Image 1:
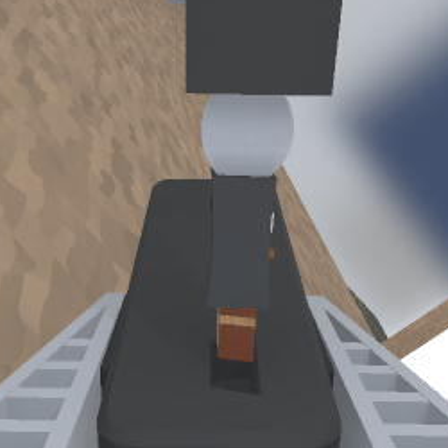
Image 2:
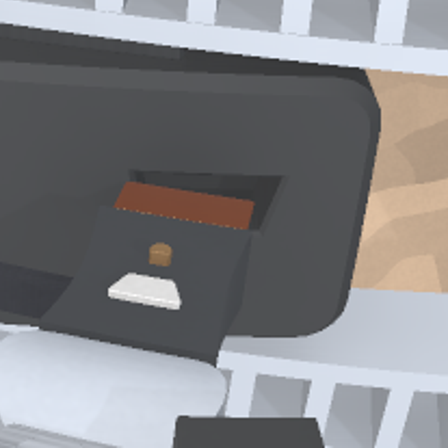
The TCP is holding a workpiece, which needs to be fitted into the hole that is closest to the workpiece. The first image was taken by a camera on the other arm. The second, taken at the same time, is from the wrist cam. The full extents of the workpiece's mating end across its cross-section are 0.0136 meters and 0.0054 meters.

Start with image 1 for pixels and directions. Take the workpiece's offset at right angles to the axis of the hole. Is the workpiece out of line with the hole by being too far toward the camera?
No
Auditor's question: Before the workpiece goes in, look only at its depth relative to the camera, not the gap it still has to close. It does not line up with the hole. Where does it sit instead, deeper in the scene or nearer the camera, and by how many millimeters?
Deeper in the scene, 2 mm
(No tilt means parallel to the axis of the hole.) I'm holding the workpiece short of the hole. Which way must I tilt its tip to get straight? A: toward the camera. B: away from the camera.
B
